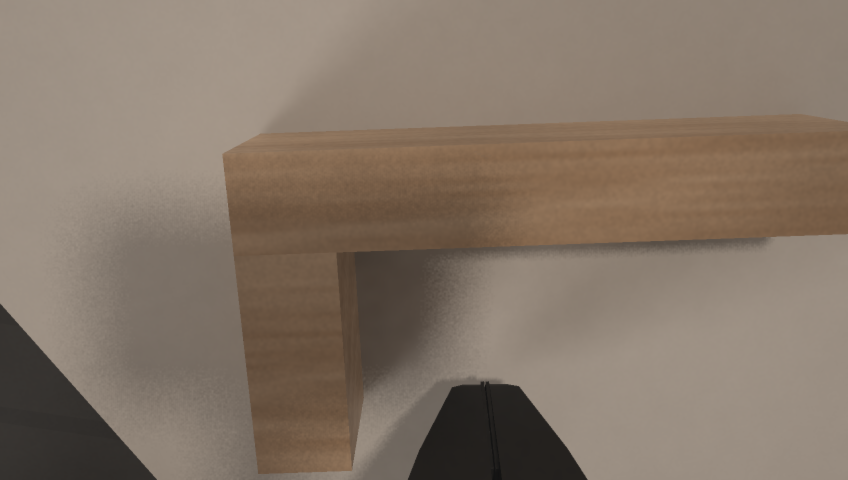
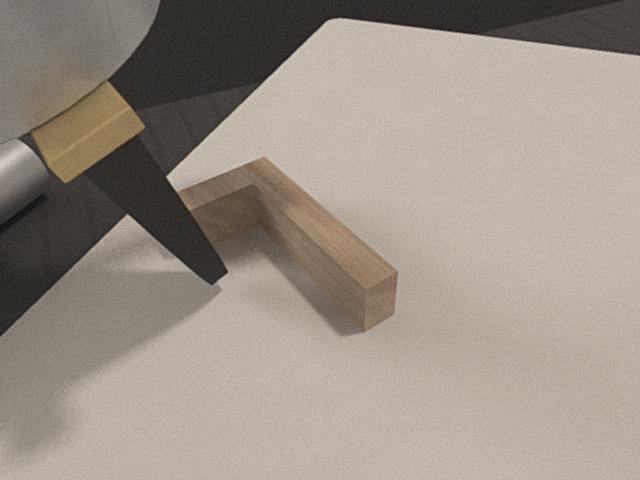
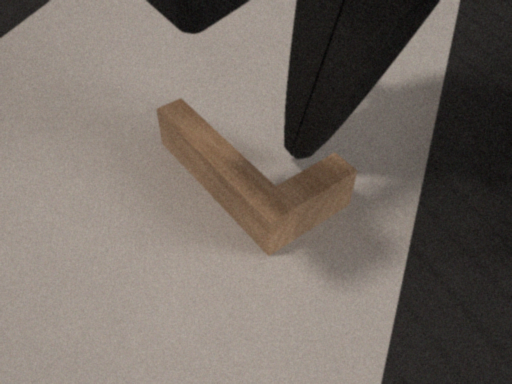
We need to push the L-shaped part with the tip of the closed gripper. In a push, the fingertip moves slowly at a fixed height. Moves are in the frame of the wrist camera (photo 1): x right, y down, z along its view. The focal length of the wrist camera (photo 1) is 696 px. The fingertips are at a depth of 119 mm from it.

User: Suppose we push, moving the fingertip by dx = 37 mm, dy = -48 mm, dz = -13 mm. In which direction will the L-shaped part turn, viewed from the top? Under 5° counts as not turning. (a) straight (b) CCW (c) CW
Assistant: b

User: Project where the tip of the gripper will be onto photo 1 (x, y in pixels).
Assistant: [737, 99]
